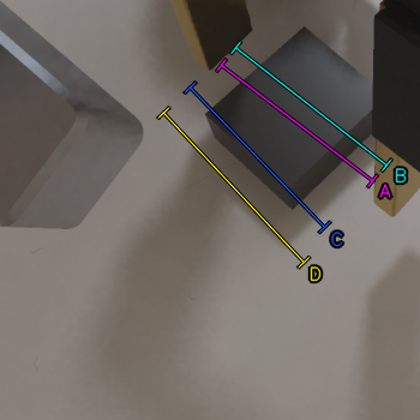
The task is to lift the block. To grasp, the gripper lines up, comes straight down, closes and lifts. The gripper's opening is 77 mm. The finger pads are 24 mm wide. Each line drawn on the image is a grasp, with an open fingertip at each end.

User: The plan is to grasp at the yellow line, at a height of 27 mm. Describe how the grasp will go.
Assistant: The fingers miss it, and close on air.
